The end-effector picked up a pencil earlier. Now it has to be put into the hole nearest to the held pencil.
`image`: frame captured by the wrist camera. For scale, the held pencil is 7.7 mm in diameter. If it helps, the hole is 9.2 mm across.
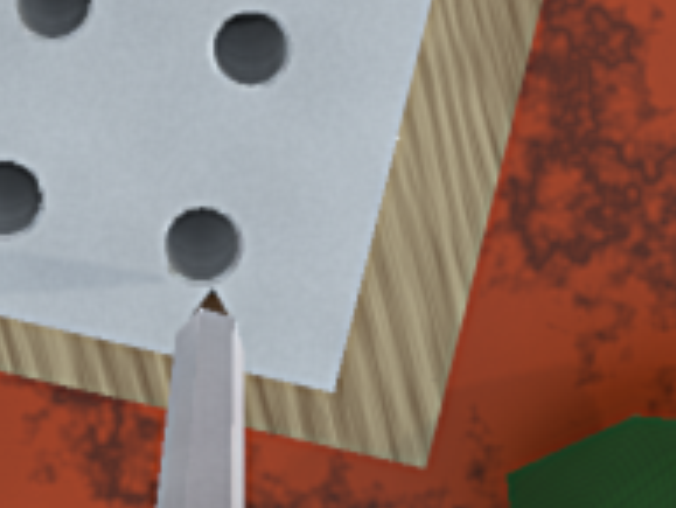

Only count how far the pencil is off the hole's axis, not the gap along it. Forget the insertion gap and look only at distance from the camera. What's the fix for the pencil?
Move it toward the camera.
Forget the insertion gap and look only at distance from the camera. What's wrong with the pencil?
Too far from the camera.
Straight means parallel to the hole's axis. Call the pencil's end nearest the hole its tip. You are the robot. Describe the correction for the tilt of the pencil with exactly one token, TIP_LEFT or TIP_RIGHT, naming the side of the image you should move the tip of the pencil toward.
TIP_LEFT
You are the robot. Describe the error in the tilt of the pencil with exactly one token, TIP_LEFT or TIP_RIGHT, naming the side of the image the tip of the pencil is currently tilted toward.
TIP_RIGHT
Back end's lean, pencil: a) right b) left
b
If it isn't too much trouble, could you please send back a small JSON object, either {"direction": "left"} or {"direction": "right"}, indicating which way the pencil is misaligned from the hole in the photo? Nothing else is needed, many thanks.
{"direction": "right"}
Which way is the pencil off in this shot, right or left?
It's off to the right.
